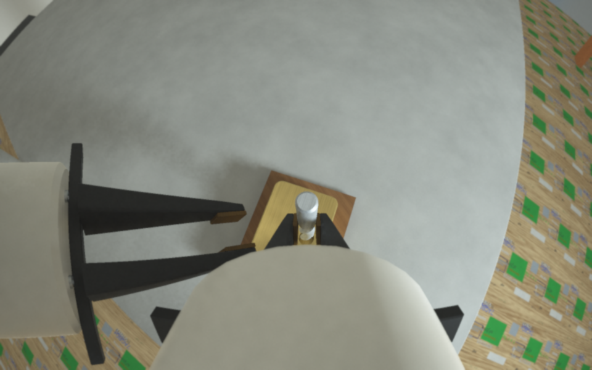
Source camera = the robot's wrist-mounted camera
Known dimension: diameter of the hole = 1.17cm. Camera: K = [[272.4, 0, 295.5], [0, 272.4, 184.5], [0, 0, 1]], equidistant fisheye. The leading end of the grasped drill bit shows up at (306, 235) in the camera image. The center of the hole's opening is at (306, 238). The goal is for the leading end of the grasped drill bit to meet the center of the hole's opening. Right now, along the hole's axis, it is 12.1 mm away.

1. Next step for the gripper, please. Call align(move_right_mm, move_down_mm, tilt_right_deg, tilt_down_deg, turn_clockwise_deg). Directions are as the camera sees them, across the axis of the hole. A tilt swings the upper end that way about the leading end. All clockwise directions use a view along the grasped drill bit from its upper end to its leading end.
align(-0.5, -0.2, 0, 0, 0)
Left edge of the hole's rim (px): (298, 238)
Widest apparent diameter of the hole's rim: 15 px
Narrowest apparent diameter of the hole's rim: 15 px
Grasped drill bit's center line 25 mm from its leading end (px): (306, 228)
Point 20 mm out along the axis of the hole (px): (306, 233)
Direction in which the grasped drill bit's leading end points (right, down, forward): [0.04, 0.35, 0.94]
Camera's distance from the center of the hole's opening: 21.2 cm
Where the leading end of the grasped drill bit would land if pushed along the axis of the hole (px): (306, 238)
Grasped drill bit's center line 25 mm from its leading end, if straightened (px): (306, 228)
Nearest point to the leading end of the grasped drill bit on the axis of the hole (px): (306, 235)
